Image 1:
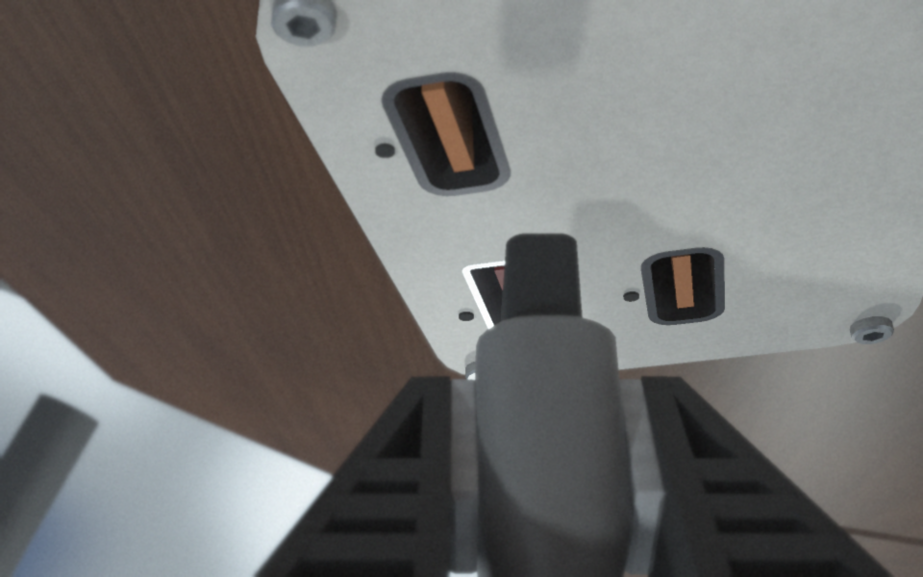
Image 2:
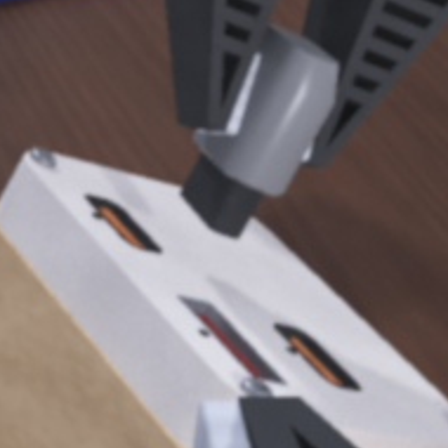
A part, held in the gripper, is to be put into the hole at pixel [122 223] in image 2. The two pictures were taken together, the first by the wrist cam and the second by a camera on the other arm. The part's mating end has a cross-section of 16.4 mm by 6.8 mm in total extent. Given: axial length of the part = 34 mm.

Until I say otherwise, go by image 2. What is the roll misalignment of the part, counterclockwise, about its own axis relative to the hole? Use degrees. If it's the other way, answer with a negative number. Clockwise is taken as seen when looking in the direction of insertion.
-13

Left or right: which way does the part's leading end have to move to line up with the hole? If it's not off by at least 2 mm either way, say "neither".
Left

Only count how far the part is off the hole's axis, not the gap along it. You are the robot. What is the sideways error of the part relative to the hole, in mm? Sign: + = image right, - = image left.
+12.5 mm

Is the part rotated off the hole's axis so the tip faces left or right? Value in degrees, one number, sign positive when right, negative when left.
2

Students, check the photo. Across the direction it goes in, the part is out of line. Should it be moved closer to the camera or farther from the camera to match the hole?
Farther

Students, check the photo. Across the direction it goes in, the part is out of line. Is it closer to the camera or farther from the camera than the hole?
Closer

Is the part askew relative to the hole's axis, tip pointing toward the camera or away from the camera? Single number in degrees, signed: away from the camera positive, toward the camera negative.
-2

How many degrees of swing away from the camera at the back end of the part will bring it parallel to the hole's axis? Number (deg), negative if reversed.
-2
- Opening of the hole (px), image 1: (449, 139)
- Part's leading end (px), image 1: (537, 277)
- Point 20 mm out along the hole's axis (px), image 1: (451, 321)
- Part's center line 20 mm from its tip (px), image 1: (546, 463)
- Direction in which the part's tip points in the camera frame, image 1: [0.00, -0.85, 0.52]
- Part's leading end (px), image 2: (208, 216)
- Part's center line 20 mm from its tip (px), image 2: (262, 118)
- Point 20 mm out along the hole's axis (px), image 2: (176, 130)
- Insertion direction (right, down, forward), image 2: [-0.42, 0.82, 0.38]
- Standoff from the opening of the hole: 10.1 mm
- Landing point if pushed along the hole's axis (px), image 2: (179, 263)
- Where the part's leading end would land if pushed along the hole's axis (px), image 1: (532, 194)
